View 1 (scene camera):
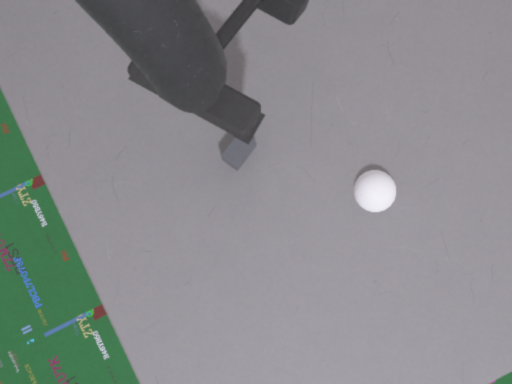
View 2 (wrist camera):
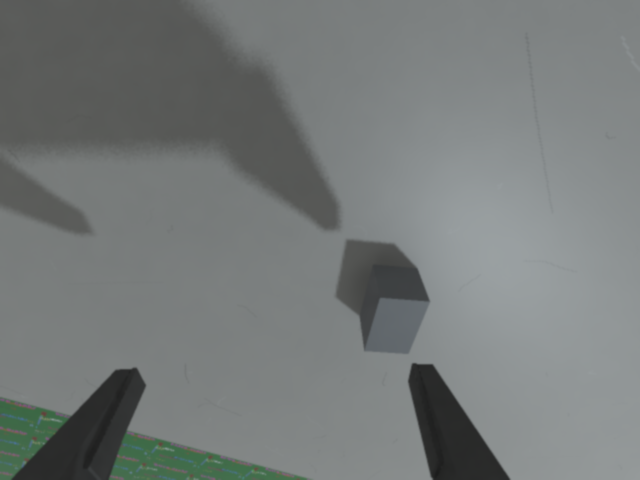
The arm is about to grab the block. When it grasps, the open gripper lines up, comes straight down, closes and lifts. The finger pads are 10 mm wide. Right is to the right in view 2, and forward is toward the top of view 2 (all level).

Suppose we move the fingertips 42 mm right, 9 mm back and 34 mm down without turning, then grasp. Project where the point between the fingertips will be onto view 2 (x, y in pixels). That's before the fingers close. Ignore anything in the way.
[380, 316]

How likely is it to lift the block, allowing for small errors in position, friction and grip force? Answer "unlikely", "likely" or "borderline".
likely
